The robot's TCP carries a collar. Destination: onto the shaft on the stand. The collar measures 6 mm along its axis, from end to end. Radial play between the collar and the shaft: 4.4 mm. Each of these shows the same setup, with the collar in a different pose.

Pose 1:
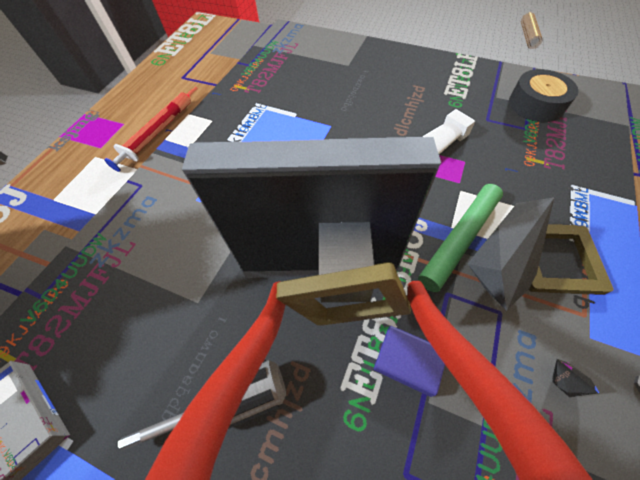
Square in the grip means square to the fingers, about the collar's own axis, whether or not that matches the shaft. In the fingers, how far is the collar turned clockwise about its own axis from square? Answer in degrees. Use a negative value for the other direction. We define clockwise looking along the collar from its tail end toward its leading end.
-19
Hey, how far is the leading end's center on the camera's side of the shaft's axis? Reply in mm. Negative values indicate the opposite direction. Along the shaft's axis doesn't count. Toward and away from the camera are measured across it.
+3.4
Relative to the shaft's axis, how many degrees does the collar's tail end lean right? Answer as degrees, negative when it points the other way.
+1
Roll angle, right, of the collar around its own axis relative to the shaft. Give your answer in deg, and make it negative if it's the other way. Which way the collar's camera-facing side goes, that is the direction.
-19
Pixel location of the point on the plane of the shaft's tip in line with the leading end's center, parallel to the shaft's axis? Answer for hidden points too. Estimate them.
[348, 290]
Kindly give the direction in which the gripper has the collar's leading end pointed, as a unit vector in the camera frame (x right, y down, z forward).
[-0.03, -0.86, 0.51]

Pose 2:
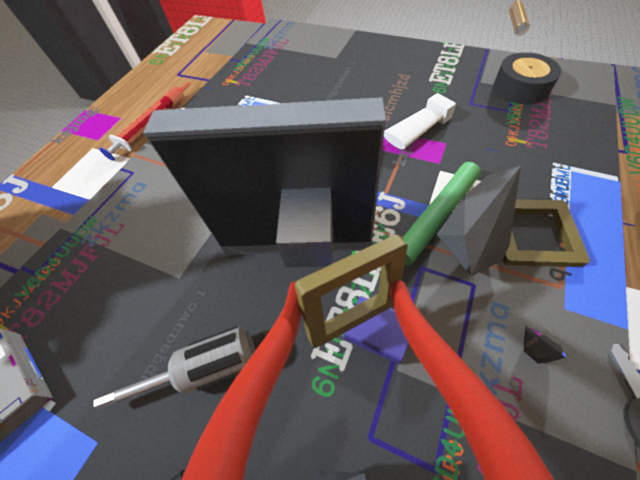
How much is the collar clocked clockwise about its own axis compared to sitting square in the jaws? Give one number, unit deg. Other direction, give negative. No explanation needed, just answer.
-3
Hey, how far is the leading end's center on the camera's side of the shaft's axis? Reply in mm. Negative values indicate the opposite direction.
-1.2
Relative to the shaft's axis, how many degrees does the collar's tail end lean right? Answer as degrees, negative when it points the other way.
+28
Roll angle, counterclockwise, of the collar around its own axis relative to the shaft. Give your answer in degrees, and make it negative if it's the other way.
-2
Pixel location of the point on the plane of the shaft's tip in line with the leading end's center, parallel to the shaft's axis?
[348, 256]
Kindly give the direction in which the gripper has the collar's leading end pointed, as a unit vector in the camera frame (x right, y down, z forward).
[-0.47, -0.63, 0.62]

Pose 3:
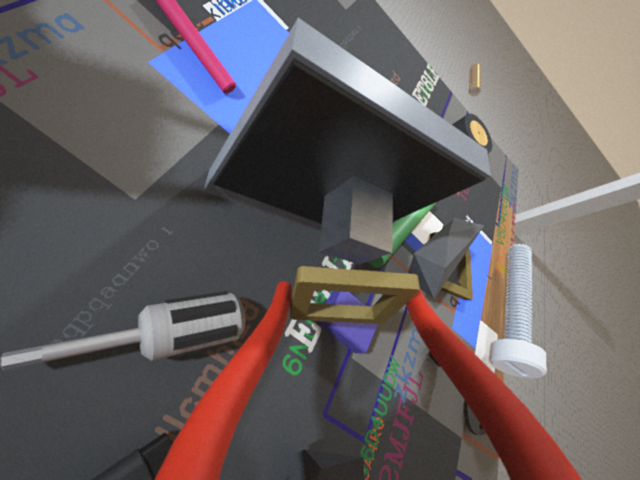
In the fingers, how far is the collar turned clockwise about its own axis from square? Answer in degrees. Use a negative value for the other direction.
+11
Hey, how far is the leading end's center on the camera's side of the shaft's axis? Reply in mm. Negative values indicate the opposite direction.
-2.0
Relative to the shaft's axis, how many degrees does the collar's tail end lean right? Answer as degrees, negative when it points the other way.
+5
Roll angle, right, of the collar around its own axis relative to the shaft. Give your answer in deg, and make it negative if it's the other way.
-25
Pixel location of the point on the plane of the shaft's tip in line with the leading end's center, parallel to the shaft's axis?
[349, 253]
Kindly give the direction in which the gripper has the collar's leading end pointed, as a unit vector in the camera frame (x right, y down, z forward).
[0.00, -0.85, 0.52]

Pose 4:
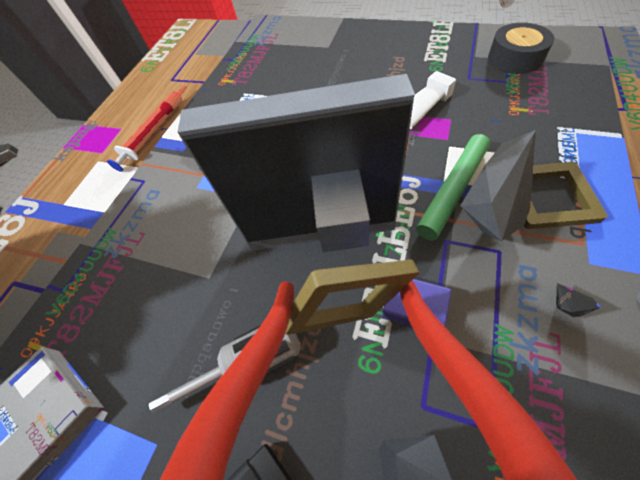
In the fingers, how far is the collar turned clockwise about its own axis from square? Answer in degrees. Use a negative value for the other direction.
+22
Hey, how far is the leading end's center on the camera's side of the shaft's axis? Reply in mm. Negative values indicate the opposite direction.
-2.6
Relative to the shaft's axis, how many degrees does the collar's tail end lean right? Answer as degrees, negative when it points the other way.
+12
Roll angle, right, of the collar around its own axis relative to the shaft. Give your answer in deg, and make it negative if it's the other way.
+26
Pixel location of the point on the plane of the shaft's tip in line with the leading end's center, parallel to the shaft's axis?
[337, 241]
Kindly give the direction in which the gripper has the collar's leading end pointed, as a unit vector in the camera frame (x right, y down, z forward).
[-0.30, -0.80, 0.51]

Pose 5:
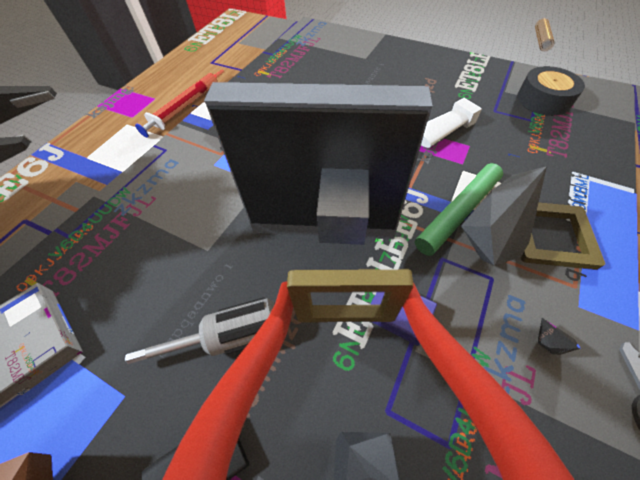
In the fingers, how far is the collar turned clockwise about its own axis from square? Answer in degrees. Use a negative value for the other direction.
0
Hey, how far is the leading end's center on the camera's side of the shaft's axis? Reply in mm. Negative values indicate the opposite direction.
-1.5
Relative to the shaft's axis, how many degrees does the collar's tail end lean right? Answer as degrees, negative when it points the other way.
+4
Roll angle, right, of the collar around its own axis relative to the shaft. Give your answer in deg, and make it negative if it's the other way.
0
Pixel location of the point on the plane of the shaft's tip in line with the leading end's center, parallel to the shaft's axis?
[349, 233]
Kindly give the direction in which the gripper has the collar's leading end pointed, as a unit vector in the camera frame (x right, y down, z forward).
[0.00, -0.85, 0.52]

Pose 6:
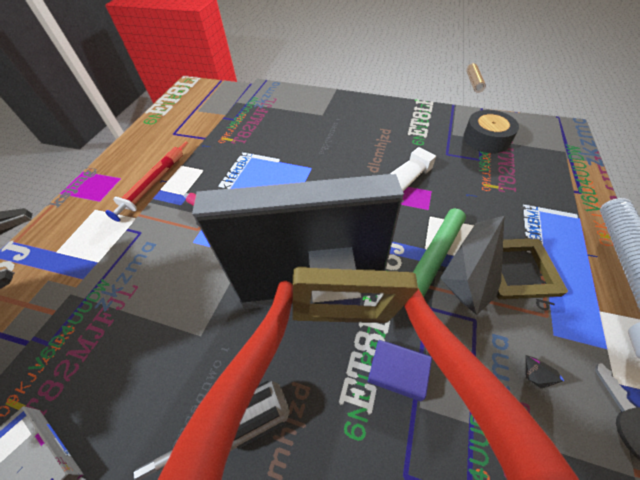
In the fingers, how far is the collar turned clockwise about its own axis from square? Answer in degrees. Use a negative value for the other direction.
+7
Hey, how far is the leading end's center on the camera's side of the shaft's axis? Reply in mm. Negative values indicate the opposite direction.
+27.8
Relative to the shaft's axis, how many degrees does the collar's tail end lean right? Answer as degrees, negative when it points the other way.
-6
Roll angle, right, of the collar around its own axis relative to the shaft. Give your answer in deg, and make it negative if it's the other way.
+7
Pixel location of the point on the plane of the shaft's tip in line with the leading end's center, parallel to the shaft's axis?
[345, 282]
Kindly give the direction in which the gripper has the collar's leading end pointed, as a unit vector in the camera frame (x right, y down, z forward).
[0.00, -0.85, 0.52]

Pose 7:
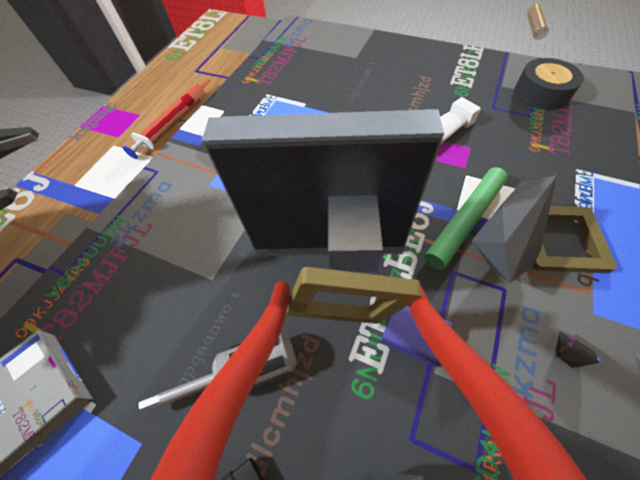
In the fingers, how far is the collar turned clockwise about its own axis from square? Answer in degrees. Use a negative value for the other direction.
+14
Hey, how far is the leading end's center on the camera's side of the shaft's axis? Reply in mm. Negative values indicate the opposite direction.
+2.9
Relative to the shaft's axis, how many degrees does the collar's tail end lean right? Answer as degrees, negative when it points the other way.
-2
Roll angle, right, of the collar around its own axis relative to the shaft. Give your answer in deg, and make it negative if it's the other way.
+15
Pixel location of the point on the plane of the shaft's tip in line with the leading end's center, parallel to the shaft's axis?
[345, 259]
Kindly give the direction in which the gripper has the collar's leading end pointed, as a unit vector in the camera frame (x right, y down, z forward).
[0.03, -0.87, 0.49]

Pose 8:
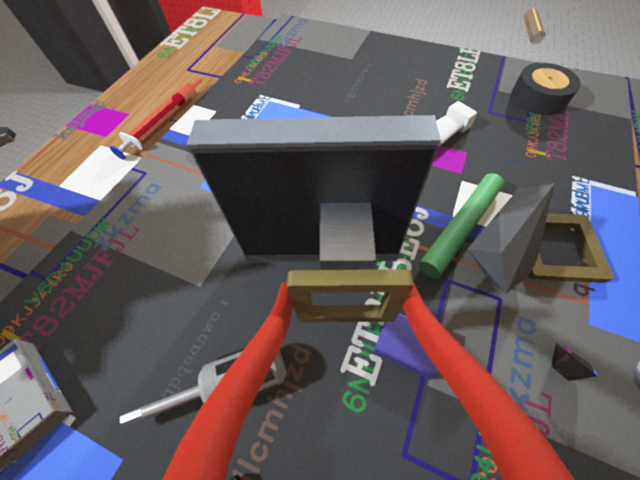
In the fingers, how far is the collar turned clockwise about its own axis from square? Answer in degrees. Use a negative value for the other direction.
0
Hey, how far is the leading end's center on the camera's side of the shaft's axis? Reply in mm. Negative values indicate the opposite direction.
0.0
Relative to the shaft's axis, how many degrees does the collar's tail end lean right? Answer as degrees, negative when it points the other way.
0
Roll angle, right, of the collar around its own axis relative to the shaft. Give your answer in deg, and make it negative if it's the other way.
0
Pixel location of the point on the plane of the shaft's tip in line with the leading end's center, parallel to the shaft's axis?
[346, 272]
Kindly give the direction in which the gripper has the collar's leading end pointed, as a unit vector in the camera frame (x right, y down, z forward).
[0.00, -0.85, 0.52]
